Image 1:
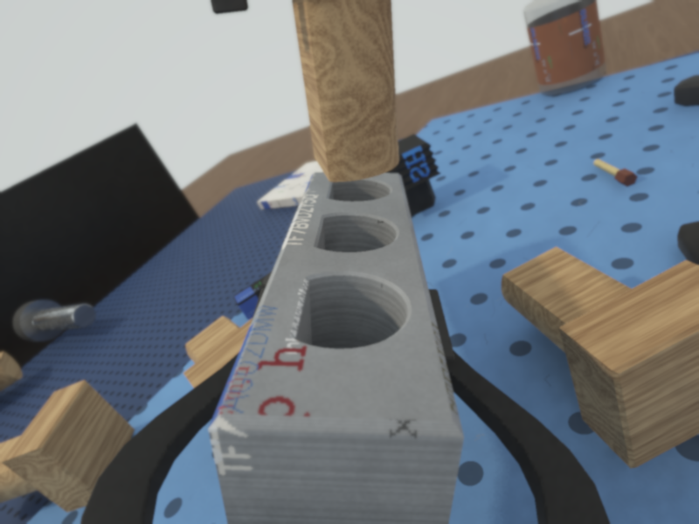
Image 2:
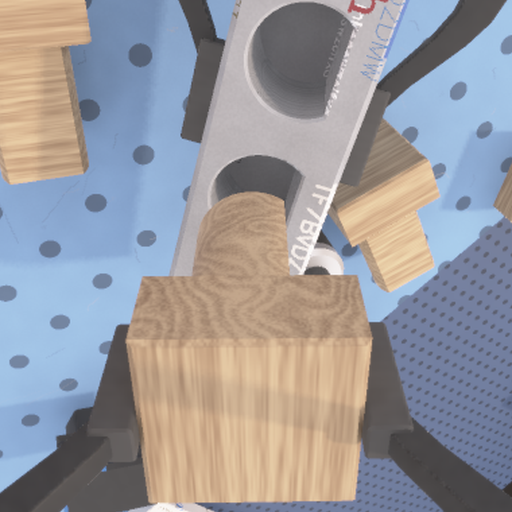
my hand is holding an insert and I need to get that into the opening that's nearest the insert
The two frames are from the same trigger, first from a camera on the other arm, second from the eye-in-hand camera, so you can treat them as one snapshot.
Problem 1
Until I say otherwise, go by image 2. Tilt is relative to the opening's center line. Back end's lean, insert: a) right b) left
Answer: a
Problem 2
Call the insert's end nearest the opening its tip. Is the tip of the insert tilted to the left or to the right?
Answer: The tip is tilted to the left.
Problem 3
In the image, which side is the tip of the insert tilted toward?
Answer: Left
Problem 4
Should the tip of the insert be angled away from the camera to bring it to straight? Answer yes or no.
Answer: no
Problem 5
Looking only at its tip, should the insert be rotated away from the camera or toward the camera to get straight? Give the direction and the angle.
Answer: Toward the camera, 3°
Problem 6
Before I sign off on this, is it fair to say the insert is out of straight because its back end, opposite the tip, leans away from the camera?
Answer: No
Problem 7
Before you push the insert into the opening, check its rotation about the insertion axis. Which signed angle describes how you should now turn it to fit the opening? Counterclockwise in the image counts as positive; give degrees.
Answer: -16°
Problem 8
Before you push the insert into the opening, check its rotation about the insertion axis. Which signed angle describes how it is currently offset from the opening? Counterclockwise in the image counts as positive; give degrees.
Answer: +16°
